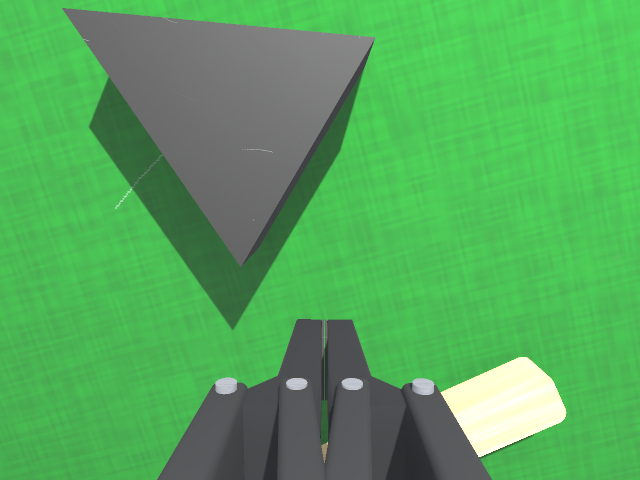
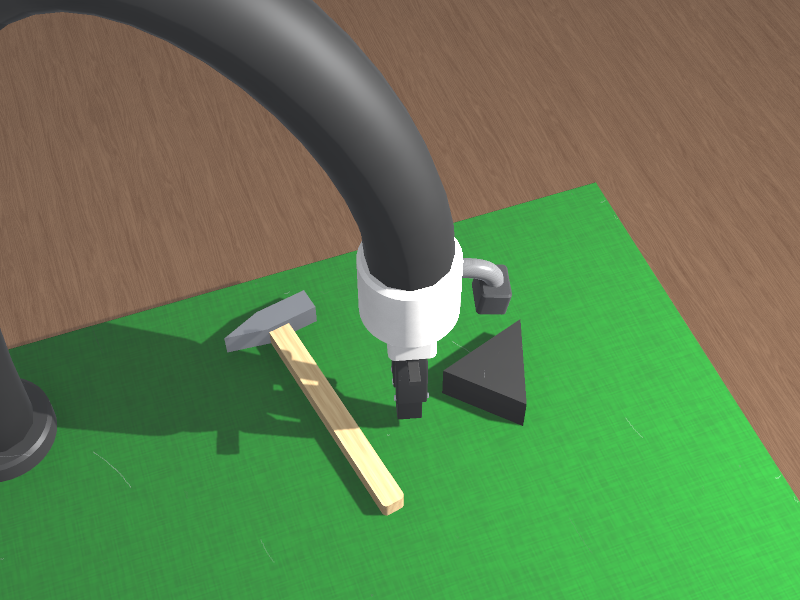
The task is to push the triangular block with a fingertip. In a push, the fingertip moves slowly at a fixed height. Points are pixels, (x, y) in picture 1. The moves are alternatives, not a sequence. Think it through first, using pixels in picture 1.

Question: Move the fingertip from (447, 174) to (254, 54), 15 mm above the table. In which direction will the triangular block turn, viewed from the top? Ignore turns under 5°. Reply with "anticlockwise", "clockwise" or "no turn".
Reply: Center of mass: (238, 116)
Looking along the push, its line passes 19 mm right of the center of mass.
Pushing on the right turns it counterclockwise.
Answer: anticlockwise

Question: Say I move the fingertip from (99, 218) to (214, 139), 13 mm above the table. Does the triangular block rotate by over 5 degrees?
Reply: Center of mass: (238, 116)
Looking along the push, its line passes 1 mm right of the center of mass.
That leaves almost no lever to turn it.
Answer: No

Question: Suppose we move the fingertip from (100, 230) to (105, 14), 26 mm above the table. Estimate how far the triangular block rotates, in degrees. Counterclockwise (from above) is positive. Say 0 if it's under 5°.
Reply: Center of mass: (238, 116)
Looking along the push, its line passes 38 mm left of the center of mass.
Pushing on the left turns it clockwise.
Answer: -21
